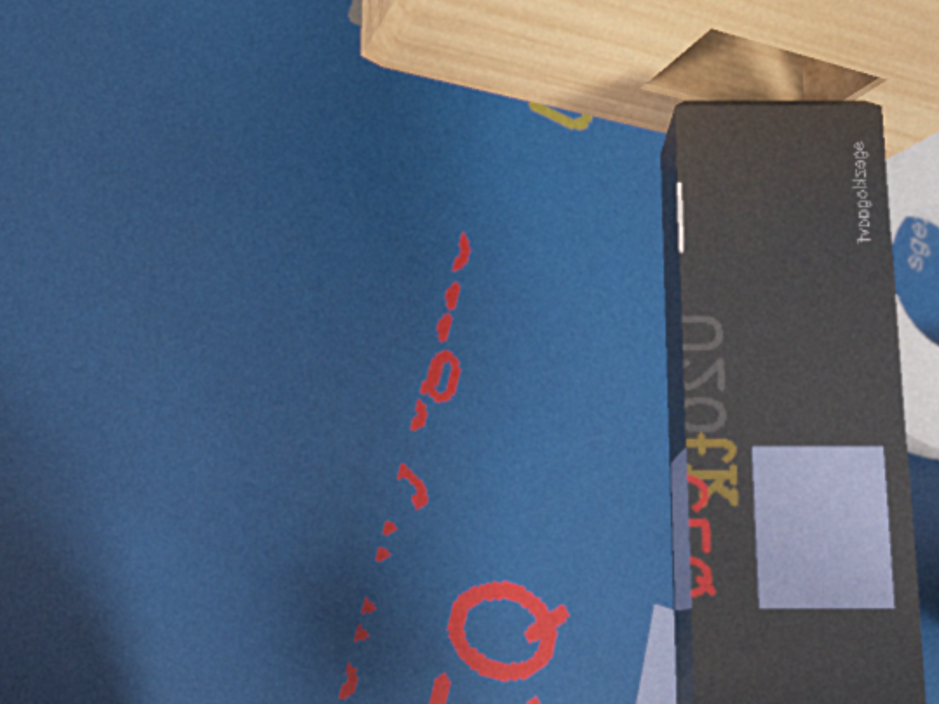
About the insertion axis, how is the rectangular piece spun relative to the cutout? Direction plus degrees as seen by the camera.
CCW 25°
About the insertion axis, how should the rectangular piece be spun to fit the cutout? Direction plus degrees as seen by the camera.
CW 25°
